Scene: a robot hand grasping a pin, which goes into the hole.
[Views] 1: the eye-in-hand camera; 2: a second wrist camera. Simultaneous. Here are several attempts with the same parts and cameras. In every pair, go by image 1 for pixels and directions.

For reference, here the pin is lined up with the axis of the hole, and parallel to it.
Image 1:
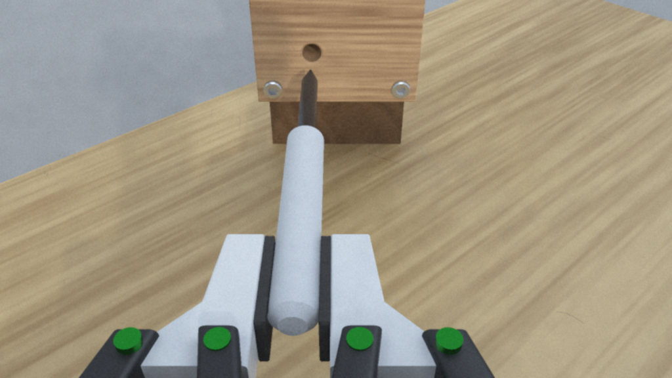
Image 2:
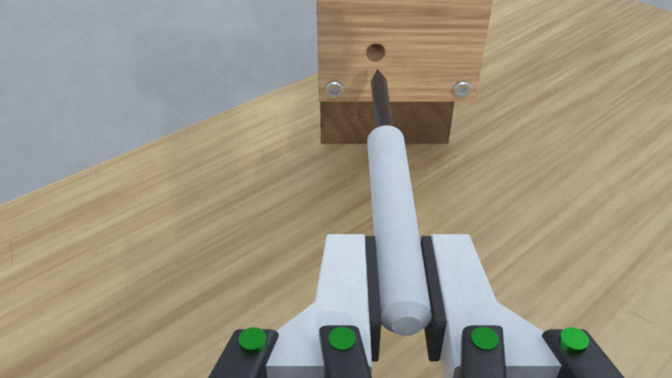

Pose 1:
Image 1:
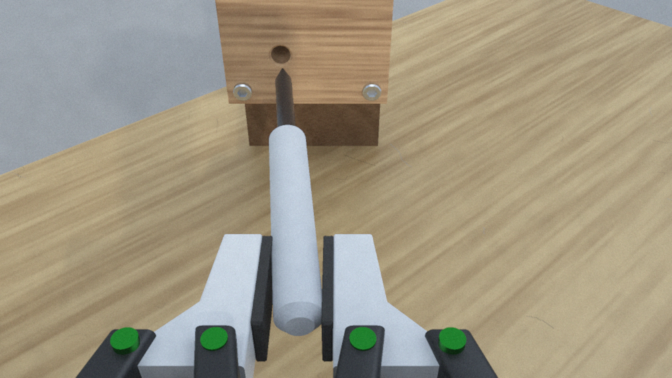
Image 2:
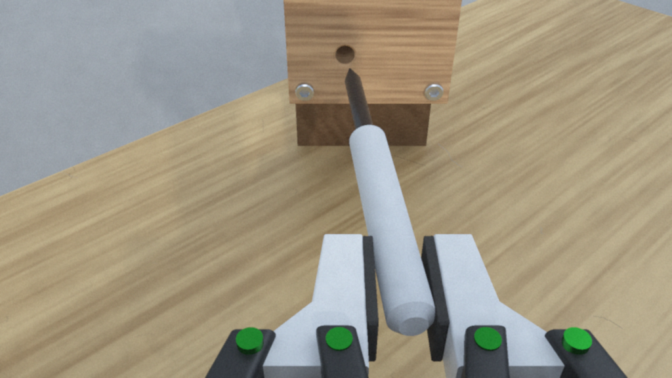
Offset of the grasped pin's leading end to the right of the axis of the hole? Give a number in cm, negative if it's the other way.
0.13
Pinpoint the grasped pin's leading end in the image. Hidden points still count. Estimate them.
(282, 69)
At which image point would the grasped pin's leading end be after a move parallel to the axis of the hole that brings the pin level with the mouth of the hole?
(284, 54)

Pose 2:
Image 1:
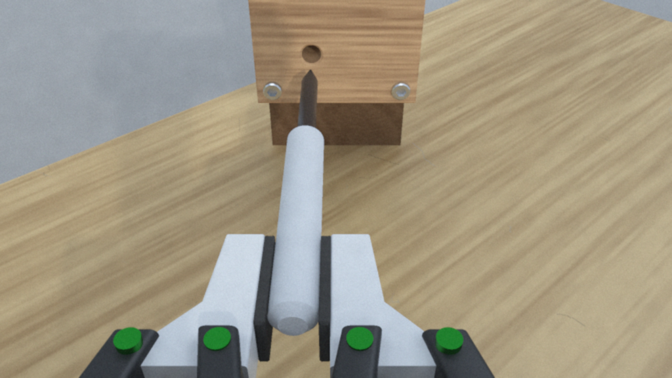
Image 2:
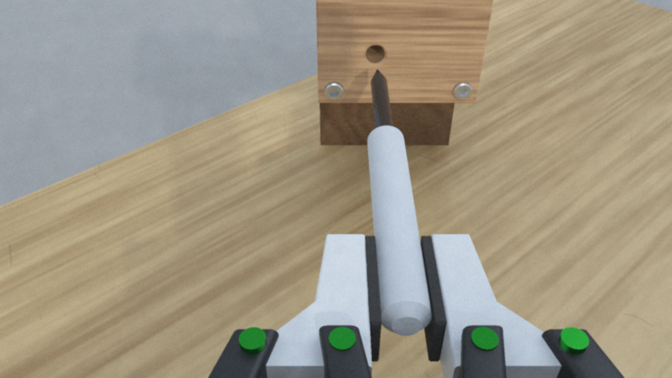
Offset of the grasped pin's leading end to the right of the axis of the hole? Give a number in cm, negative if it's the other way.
0.01
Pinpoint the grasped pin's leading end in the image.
(310, 70)
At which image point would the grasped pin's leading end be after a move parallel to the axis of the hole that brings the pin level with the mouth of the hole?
(311, 54)

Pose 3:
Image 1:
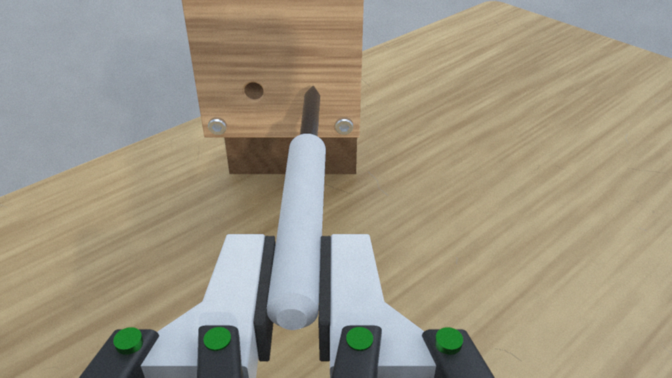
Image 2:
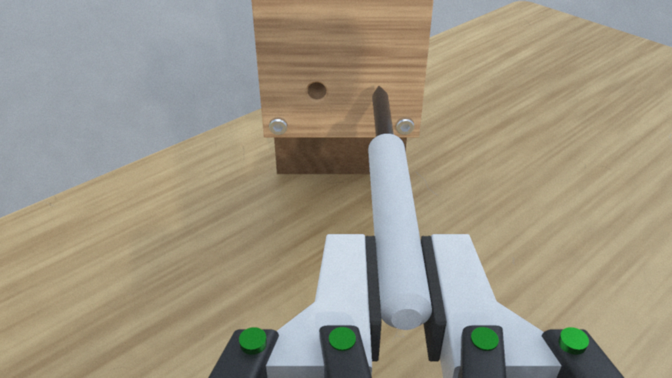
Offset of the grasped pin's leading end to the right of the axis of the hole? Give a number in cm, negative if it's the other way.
1.88
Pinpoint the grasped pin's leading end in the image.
(313, 86)
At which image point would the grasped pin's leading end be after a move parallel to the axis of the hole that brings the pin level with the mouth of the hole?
(313, 78)

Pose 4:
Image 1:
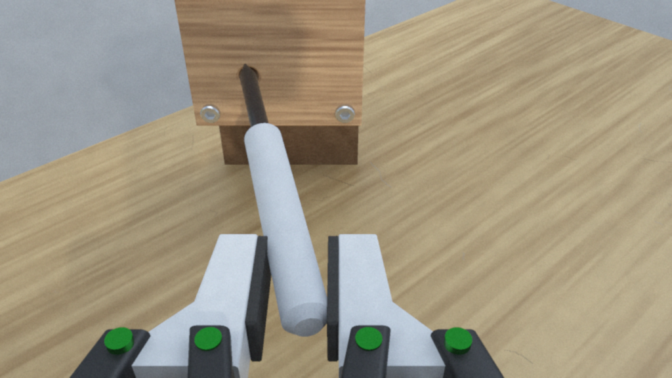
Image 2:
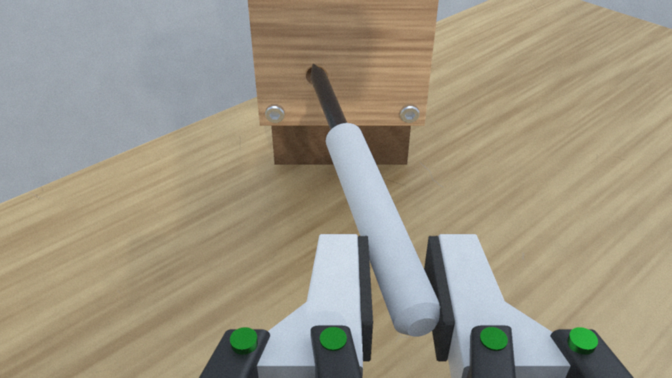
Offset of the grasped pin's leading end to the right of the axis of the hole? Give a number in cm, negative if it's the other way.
-0.19
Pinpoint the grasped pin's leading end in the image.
(245, 64)
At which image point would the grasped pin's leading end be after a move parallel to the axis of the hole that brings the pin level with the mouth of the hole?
(245, 64)

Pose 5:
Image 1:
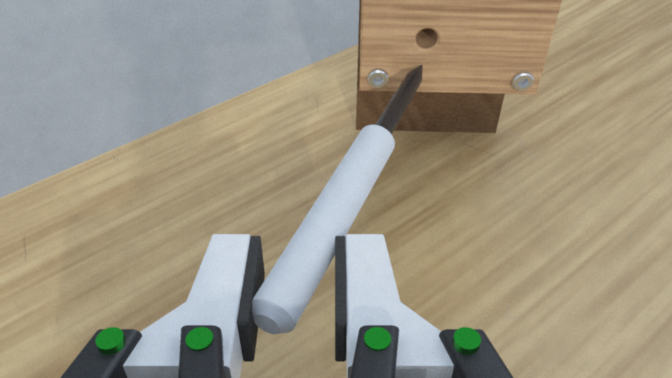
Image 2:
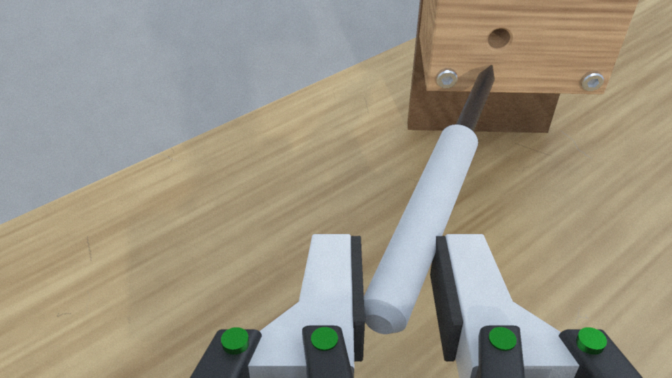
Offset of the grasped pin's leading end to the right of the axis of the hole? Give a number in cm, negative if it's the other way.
-0.26
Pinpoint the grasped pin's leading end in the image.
(421, 65)
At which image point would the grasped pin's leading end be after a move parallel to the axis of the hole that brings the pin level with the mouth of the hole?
(421, 65)
